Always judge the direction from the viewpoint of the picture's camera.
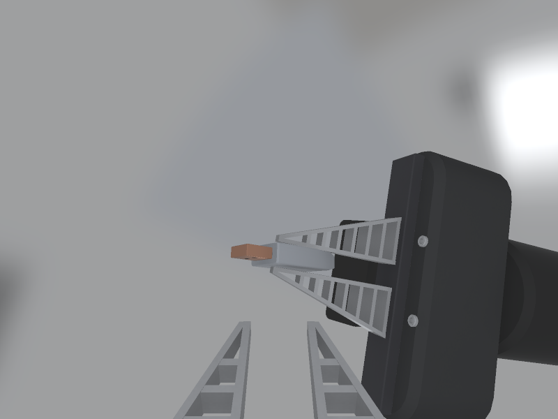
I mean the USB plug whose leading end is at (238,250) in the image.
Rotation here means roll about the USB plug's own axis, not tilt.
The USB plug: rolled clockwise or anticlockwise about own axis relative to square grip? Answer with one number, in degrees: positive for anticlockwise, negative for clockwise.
10
